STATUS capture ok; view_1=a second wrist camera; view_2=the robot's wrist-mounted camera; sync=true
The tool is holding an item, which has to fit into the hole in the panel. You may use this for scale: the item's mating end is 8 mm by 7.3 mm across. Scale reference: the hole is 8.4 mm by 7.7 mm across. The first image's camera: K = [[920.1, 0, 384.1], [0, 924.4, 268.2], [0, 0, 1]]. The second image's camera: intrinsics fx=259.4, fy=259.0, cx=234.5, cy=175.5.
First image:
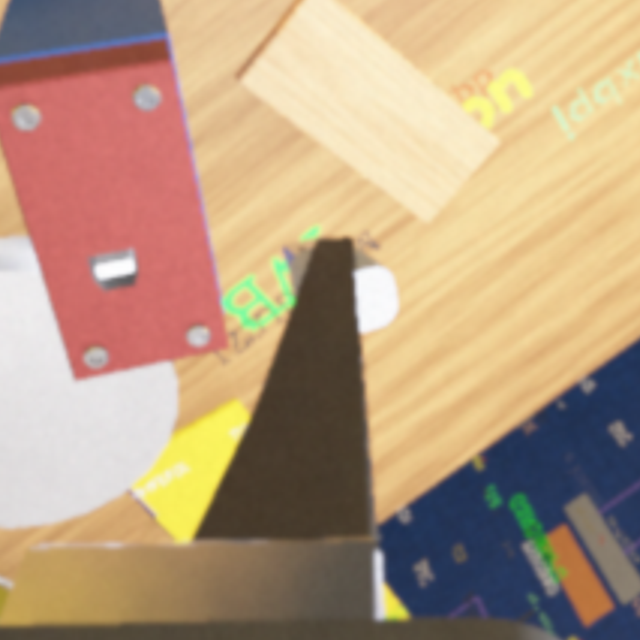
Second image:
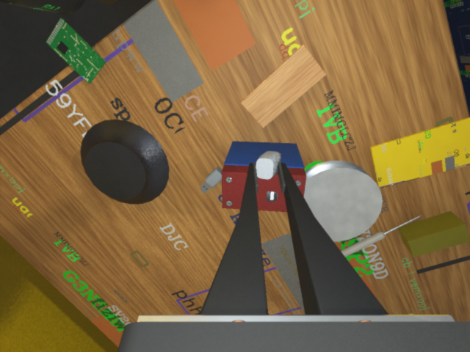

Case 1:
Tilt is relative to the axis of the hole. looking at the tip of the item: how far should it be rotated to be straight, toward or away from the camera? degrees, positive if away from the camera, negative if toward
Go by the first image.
-14°
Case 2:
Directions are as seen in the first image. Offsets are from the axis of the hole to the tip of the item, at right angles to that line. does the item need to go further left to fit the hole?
yes
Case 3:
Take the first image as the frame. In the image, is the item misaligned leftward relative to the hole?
No
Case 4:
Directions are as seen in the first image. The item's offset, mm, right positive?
34 mm
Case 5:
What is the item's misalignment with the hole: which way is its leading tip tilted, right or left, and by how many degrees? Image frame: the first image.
Left, 8 degrees
